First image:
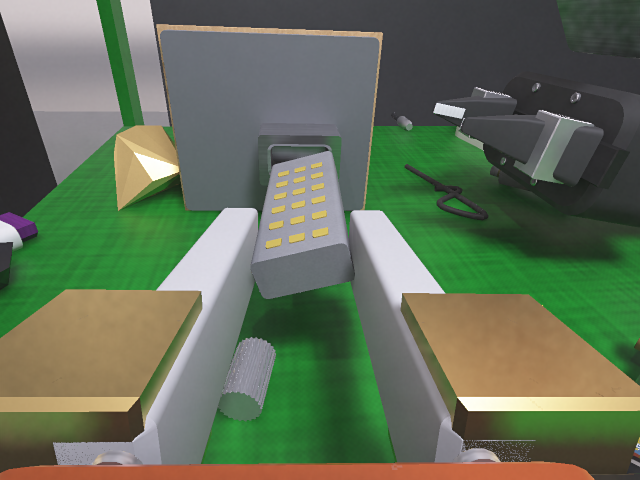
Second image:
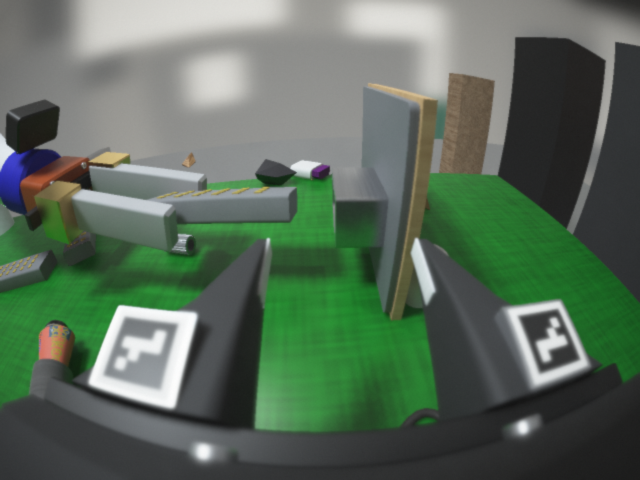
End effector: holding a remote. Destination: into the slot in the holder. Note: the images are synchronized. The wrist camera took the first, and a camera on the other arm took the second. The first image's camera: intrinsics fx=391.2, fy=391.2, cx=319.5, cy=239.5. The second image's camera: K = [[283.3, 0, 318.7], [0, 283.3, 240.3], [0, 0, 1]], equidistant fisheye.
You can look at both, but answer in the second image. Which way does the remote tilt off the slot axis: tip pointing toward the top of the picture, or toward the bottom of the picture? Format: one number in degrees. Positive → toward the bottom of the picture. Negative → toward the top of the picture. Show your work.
Tip at (293, 203)
50 mm back along its center line: (208, 205)
If it were straight, that would be at (206, 207)
The difference has a component of 1.5 px toward the top of the picture
At about 1.75 px/mm, that's 1.5 / 1.75 = 0.9 mm
Its back end leans asin(0.9 / 50) = 1° that way, so its tip points toward the bottom of the picture
Answer: 1

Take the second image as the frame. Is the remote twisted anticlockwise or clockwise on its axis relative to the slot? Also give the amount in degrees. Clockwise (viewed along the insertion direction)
16° anticlockwise

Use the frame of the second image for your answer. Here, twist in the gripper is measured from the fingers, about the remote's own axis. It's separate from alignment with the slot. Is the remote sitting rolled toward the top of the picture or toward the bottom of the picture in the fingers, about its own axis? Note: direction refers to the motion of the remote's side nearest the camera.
up

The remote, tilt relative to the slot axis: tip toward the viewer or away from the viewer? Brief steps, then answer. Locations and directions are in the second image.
If it were straight, the remote would be seen about 96° from end-on
It's seen about 98° from end-on
Its back end leans 98 - 96 = 2° away from the viewer, so its tip points toward the viewer
Answer: toward

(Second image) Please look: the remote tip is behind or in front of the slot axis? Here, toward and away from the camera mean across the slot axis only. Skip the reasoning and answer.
in front

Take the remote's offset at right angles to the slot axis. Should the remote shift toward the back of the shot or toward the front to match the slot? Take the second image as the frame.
Toward the back

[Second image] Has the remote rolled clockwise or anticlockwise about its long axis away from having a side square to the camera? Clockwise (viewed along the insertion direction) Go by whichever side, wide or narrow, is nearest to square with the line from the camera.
clockwise

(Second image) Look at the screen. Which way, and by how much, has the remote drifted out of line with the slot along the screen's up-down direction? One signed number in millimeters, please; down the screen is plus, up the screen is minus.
-1.2 mm

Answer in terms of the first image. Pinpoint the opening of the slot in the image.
(299, 161)

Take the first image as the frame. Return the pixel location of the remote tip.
(304, 171)

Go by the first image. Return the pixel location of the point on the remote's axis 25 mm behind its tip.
(304, 192)

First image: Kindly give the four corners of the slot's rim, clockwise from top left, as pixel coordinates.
(270, 146), (329, 147), (328, 175), (271, 174)

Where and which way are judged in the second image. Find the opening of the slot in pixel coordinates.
(333, 204)

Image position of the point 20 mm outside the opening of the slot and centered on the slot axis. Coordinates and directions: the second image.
(296, 205)

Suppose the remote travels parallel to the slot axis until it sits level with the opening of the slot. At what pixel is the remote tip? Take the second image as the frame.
(333, 202)

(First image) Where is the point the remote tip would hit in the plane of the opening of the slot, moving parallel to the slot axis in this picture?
(303, 157)

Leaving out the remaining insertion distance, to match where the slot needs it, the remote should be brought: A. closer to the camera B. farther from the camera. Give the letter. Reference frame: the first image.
B

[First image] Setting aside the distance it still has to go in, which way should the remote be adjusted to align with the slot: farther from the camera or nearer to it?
Farther

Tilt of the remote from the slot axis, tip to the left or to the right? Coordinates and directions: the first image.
right
